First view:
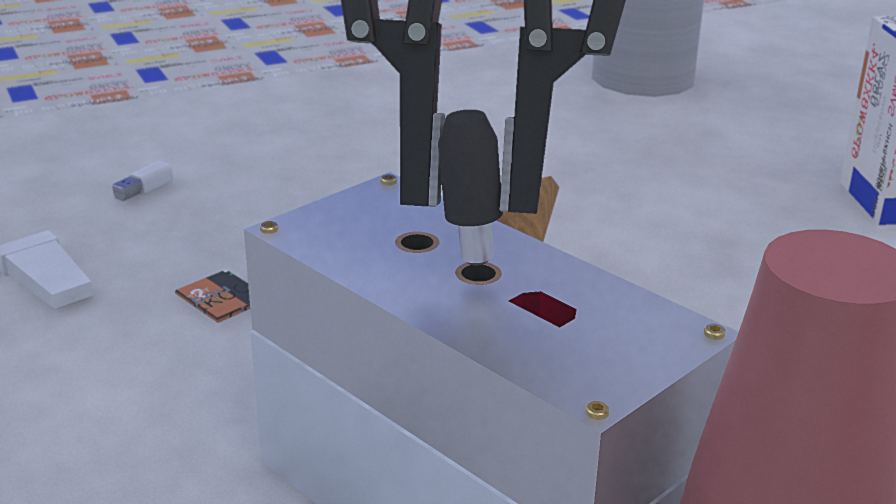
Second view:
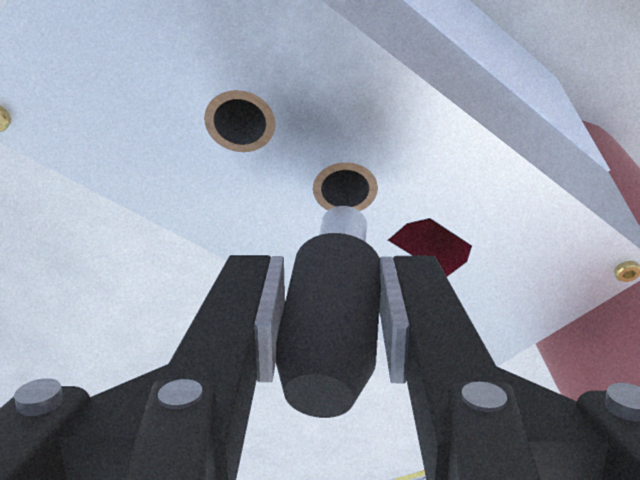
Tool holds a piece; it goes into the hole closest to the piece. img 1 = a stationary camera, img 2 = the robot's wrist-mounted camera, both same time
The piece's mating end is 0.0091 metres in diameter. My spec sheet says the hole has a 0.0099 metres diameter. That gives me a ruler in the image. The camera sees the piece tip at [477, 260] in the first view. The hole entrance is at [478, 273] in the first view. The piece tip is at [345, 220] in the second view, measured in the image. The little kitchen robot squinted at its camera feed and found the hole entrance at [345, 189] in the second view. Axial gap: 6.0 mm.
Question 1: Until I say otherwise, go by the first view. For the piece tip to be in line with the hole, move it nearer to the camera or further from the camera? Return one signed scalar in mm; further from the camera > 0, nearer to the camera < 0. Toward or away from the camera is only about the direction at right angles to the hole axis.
3

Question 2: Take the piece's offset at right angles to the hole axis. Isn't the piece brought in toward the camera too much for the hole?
Yes

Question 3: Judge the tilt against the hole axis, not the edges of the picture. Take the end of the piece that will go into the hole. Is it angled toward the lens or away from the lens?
Toward the lens

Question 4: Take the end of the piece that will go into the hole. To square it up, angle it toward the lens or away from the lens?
Away from the lens

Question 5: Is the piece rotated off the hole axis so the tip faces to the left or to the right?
right

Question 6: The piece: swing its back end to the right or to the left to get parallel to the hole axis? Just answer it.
right

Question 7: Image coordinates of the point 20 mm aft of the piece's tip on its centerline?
[472, 194]

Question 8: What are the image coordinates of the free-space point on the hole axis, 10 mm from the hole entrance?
[479, 242]

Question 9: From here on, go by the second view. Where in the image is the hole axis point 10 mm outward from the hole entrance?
[345, 221]

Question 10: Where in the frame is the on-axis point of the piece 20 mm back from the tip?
[334, 290]

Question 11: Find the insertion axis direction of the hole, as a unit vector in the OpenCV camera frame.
[0.02, -0.67, 0.74]

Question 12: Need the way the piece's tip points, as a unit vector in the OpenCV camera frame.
[0.12, -0.63, 0.77]

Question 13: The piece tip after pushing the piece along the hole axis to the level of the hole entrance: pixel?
[344, 201]

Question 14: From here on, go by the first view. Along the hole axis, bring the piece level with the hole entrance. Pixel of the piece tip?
[477, 278]

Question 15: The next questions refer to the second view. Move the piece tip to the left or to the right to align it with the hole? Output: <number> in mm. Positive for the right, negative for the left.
0
